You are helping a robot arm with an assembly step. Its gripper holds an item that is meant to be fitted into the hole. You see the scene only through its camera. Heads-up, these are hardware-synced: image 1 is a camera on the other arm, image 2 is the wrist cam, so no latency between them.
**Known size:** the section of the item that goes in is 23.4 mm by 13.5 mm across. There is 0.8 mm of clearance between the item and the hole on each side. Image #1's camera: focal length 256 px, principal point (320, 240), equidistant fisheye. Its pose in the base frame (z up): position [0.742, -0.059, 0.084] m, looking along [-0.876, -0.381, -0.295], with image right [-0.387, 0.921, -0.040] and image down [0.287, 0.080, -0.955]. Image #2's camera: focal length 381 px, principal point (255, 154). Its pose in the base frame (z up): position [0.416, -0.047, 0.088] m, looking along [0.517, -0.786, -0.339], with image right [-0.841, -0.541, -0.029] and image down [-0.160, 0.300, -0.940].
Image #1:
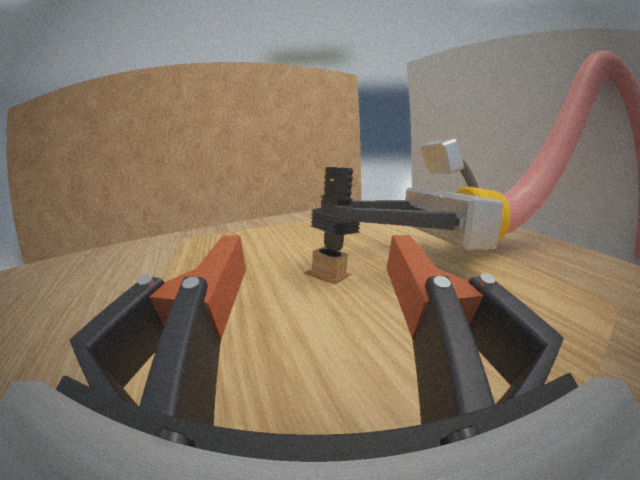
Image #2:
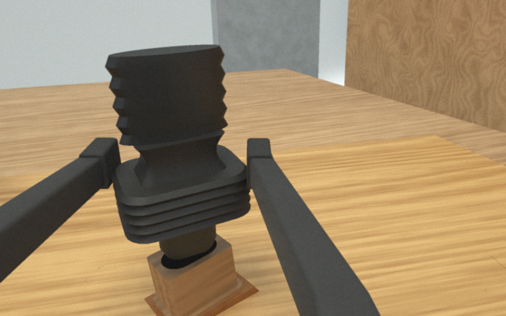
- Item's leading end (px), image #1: (333, 248)
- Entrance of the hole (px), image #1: (330, 252)
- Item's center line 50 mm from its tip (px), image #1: (336, 198)
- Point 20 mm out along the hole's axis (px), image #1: (331, 233)
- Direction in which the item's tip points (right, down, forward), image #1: [-0.06, 0.96, 0.26]
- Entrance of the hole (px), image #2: (189, 251)
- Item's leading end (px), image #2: (189, 247)
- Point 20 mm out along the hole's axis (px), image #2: (180, 211)
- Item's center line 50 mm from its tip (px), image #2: (176, 135)
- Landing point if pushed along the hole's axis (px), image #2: (191, 255)
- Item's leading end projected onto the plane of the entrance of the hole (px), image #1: (332, 252)
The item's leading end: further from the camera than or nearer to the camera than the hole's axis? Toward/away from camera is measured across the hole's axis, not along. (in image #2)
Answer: Nearer
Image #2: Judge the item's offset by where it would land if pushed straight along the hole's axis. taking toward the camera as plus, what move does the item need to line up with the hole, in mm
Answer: -3.3 mm
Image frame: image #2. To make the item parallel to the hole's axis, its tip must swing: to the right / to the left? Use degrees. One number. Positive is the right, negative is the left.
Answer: 4
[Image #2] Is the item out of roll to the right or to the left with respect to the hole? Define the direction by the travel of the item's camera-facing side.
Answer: Left
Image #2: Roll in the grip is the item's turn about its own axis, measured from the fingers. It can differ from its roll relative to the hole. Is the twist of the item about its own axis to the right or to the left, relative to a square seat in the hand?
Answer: Right
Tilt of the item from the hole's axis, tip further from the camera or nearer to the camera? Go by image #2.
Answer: Further
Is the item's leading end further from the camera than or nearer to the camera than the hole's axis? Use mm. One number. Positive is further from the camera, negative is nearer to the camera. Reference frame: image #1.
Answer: 1.8
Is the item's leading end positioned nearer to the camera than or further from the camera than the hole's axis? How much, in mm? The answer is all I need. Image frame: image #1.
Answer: Further, 1.8 mm
